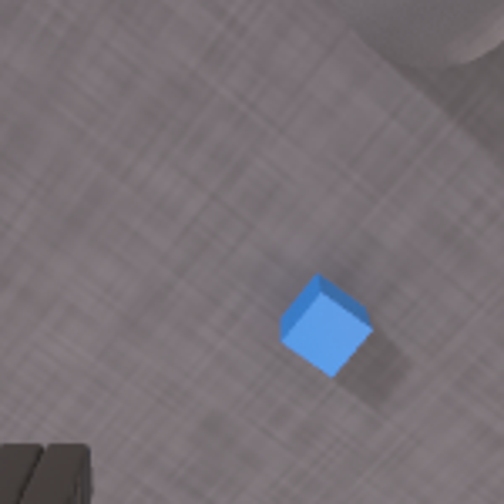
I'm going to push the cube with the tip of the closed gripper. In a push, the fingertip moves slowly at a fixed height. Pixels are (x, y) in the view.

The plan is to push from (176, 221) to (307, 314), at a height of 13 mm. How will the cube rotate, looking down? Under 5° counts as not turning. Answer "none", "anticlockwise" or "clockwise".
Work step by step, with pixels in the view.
In the view, it goes mostly right.
The center of mass is at (324, 324).
The push's line passes through the center of mass.
Pushing right, through the center of mass, slides it with almost no turn.
Answer: none
